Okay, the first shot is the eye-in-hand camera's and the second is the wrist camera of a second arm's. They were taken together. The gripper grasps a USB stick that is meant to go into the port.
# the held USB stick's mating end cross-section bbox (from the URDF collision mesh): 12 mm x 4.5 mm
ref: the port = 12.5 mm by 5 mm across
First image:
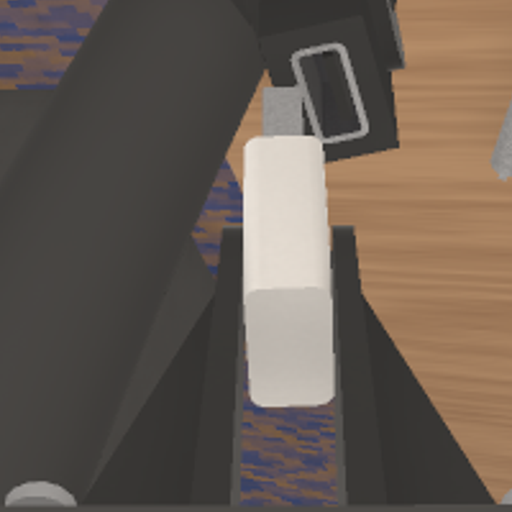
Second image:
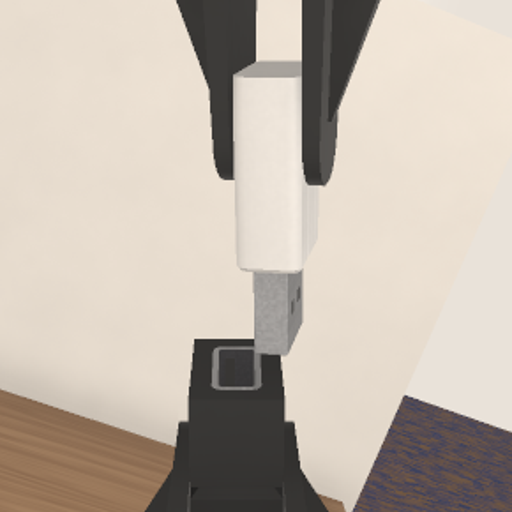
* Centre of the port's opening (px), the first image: (330, 94)
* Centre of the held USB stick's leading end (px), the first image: (283, 127)
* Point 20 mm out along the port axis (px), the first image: (334, 200)
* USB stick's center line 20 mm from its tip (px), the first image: (286, 238)
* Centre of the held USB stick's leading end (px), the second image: (279, 338)
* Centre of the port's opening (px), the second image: (236, 367)
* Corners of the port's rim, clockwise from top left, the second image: (219, 349), (253, 349), (255, 386), (217, 386)
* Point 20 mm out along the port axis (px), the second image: (236, 228)
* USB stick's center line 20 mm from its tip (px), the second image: (278, 196)
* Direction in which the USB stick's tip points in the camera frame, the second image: [0.02, 0.94, 0.35]
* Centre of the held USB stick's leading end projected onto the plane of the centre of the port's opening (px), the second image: (279, 366)
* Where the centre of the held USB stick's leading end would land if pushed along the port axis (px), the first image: (283, 106)
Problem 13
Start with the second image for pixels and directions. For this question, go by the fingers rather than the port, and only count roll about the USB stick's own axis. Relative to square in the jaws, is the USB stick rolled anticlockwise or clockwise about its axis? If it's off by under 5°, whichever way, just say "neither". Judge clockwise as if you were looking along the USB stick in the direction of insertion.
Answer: neither
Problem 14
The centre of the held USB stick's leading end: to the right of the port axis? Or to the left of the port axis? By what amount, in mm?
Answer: 6 mm right
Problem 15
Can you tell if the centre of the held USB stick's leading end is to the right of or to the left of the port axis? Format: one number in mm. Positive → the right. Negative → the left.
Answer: 6
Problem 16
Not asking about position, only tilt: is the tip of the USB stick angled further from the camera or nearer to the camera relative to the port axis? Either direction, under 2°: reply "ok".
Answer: ok
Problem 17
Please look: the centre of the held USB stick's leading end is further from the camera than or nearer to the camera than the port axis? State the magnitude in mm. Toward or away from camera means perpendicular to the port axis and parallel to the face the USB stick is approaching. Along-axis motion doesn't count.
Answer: 0 mm
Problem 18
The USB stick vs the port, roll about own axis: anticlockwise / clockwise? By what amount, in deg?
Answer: 13° clockwise
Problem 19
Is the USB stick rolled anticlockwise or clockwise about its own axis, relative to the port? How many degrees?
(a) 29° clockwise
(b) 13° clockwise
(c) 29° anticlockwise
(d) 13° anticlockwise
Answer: b
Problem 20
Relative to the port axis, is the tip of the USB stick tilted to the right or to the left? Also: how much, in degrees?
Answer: 1° right
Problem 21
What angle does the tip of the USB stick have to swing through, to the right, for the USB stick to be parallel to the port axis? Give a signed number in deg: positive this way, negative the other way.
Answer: -1
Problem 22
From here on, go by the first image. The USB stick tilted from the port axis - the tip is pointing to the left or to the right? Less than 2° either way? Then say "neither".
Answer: neither
